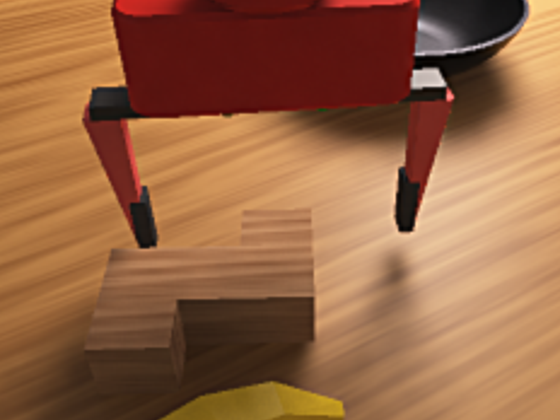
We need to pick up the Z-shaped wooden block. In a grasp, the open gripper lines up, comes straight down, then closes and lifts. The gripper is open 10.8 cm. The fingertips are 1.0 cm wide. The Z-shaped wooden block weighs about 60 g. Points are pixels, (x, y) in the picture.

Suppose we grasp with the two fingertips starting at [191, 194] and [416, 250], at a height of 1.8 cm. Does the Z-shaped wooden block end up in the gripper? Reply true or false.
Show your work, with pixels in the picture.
Way in: clear.
The fingers overlap it by 0.9 cm from their tips.
They meet a corner or a slope.
That's too steep for friction to hold.
Answer: false
